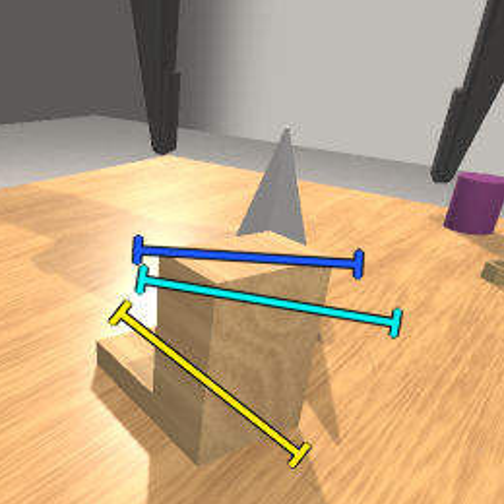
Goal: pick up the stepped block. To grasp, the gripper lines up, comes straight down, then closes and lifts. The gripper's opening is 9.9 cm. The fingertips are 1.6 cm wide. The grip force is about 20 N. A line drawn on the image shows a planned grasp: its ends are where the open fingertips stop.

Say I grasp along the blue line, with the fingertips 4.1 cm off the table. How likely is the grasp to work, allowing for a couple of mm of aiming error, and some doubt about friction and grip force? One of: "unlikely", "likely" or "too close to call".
unlikely
